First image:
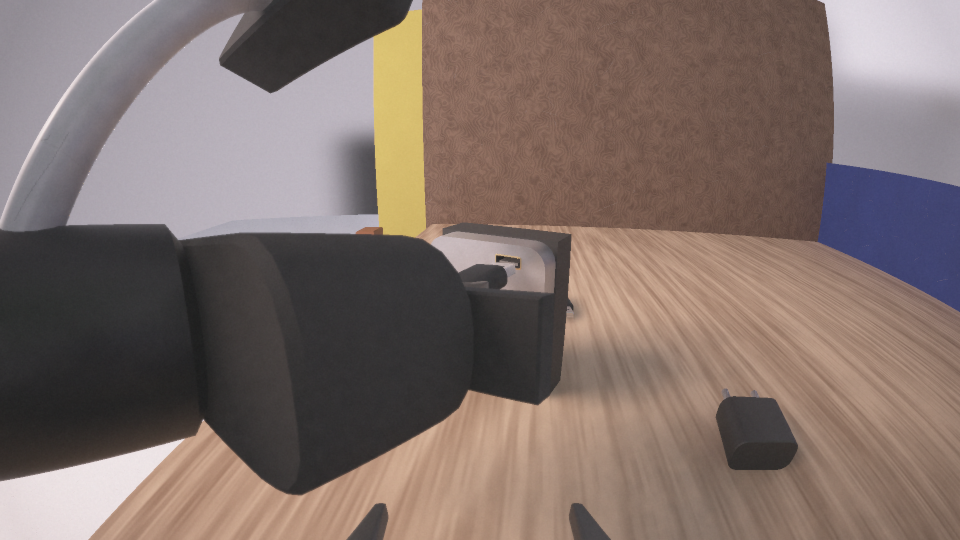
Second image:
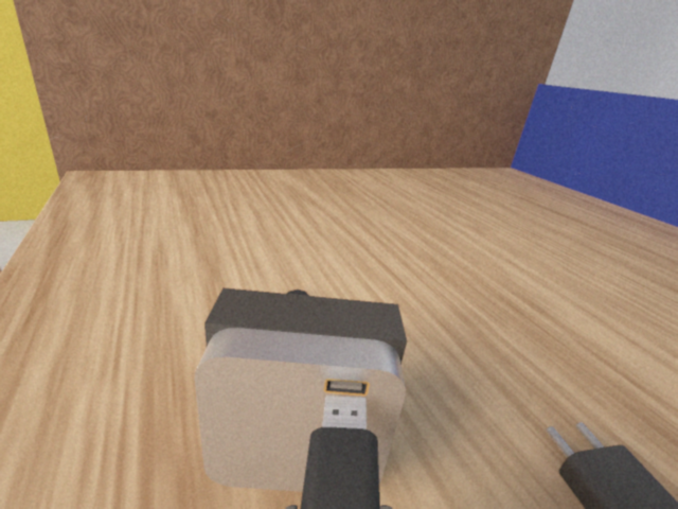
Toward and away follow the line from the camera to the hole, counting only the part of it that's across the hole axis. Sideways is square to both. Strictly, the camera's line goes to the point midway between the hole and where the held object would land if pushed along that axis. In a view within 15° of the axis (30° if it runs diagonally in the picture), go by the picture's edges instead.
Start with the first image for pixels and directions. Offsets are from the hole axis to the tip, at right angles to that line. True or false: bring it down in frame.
False
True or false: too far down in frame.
True
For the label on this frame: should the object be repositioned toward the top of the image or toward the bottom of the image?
Top
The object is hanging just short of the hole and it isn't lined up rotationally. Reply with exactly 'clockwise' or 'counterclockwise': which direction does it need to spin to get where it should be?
clockwise
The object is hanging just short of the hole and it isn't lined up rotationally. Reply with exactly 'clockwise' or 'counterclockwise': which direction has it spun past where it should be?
counterclockwise
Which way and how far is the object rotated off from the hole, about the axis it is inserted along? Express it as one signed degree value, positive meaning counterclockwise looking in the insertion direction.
+6°
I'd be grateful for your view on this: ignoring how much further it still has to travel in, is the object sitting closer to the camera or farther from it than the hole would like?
farther
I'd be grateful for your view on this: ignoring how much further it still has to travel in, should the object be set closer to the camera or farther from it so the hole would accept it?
closer
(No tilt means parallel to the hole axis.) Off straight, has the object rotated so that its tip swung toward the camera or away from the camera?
Toward the camera
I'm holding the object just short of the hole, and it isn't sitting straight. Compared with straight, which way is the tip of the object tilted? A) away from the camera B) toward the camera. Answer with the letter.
B
